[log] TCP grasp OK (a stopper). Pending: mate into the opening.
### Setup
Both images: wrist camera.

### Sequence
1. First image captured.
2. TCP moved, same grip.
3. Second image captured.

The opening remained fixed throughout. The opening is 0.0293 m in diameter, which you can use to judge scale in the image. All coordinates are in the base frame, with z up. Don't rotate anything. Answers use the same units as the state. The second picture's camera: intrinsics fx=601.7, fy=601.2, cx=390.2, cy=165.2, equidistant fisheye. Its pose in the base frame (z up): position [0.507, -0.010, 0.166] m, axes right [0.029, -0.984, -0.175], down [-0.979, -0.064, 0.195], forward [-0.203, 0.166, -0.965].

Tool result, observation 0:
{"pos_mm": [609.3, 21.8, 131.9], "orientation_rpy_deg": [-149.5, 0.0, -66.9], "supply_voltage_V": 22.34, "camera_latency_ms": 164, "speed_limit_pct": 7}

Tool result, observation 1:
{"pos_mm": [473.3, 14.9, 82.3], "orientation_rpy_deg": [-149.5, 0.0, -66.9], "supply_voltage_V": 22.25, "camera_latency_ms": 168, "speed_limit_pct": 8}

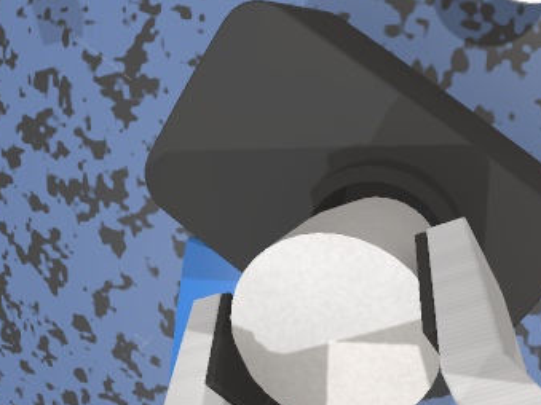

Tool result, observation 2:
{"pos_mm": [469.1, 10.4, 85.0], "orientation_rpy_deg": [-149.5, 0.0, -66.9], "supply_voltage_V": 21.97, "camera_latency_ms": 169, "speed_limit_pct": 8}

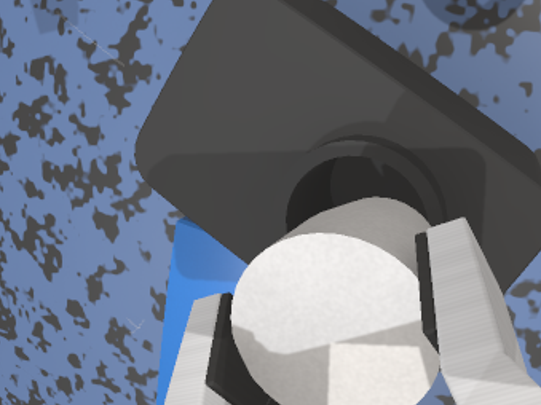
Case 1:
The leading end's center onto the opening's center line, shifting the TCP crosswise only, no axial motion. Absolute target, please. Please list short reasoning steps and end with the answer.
Now at [469.1, 10.4, 85.0]
Move by [3.1, 6.2, 0.0]
x: 469.1 + 3.1 = 472.2
y: 10.4 + 6.2 = 16.6
z: 85.0 + 0.0 = 85.0
So: [472.2, 16.6, 85.0]
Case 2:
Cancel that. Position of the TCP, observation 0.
[609.3, 21.8, 131.9]
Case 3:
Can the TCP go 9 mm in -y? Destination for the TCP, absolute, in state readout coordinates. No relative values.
[469.1, 1.4, 85.0]
